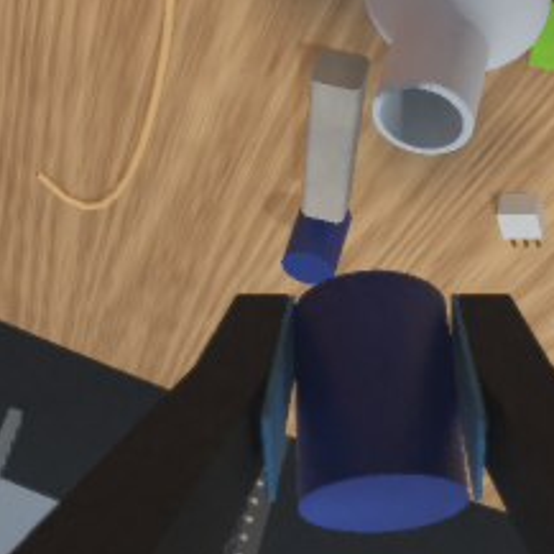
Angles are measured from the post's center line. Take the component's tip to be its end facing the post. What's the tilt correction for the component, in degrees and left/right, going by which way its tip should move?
16° right
